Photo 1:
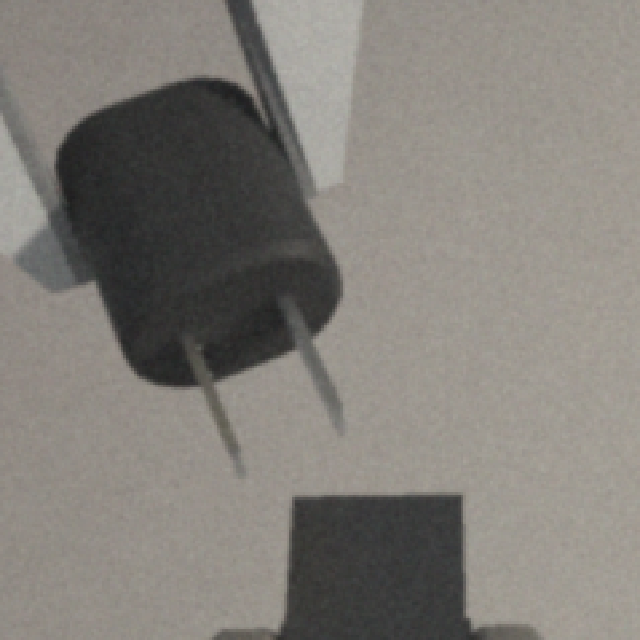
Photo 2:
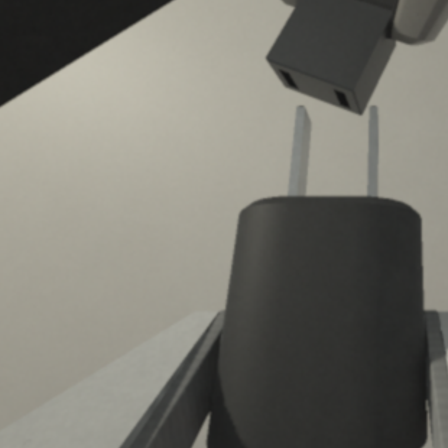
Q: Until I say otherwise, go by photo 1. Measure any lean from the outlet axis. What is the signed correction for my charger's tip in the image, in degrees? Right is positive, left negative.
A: -24°
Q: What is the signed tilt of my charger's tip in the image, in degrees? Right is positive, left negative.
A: 24°
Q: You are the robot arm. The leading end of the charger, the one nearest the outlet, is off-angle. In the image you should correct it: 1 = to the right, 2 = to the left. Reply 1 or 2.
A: 2
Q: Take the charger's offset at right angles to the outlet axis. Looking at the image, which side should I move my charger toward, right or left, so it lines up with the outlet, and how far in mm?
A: Right, 10.7 mm
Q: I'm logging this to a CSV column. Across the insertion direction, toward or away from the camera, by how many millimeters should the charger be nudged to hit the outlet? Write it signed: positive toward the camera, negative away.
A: -6.5
